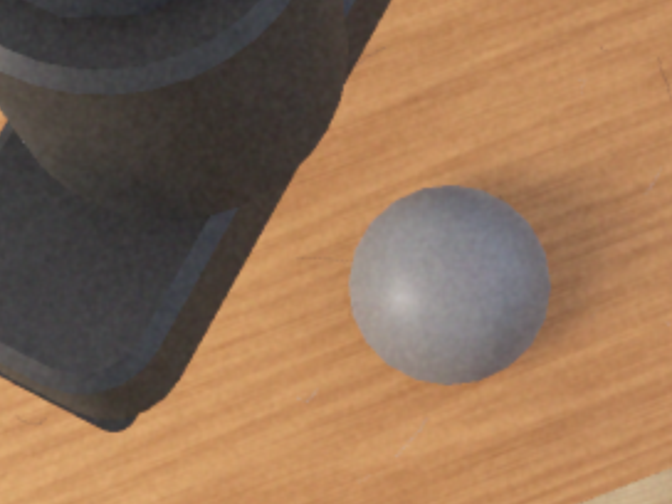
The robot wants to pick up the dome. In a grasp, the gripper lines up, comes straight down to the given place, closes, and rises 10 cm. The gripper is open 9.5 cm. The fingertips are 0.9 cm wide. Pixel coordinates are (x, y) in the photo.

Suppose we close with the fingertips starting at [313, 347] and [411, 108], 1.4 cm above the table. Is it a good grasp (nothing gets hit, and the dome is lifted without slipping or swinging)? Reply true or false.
false
